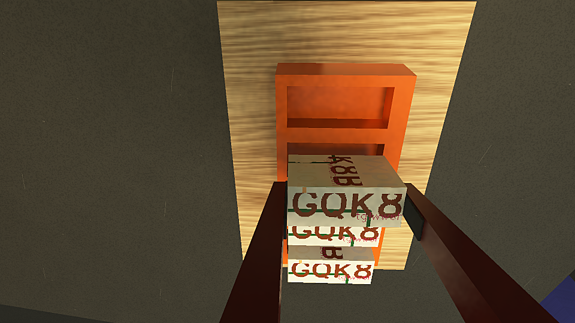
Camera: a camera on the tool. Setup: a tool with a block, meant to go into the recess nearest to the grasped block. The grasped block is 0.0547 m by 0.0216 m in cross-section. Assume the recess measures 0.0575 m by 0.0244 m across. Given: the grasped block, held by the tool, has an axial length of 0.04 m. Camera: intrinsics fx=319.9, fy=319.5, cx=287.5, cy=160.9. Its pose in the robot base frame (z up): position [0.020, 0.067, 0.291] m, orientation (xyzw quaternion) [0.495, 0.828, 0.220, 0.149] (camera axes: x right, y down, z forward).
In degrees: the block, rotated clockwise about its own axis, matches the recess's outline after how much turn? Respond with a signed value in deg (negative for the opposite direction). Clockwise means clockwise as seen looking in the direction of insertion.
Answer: 0.0

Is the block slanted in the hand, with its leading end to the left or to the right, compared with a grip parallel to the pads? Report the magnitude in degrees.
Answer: 0.0 deg

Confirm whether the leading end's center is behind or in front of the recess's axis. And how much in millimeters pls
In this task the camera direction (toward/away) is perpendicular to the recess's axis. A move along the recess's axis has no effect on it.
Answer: 1.9 mm behind

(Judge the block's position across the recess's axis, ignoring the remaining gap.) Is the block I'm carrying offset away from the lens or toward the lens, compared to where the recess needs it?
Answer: It's offset away from the lens.

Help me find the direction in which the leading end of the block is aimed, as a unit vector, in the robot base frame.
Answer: [0.13, 0.05, -0.99]

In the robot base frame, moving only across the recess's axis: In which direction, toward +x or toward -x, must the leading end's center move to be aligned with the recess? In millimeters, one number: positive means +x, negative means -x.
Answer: -1.9

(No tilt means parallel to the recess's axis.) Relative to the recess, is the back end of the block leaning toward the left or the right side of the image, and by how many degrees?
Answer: Toward the right side, 2.6 degrees

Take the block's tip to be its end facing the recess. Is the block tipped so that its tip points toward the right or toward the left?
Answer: Its tip points toward the left.

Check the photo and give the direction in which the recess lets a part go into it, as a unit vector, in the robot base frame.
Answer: [0.00, 0.00, -1.00]

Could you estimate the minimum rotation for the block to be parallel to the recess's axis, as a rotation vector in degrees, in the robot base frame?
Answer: [-3, 8, 0]

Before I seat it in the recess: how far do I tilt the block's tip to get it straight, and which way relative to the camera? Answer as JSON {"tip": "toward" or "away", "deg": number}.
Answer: {"tip": "toward", "deg": 7.8}
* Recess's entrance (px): [334, 160]
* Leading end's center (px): [335, 172]
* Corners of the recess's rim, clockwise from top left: [286, 142], [384, 143], [378, 178], [286, 176]
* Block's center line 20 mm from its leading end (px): [339, 187]
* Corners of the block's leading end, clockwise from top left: [288, 154], [384, 155], [379, 189], [288, 188]
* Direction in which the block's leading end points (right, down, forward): [0.02, -0.38, 0.92]
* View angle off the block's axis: 25.5 deg
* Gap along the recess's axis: 9.4 mm
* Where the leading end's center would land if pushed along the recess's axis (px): [333, 163]
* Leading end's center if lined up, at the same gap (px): [335, 169]
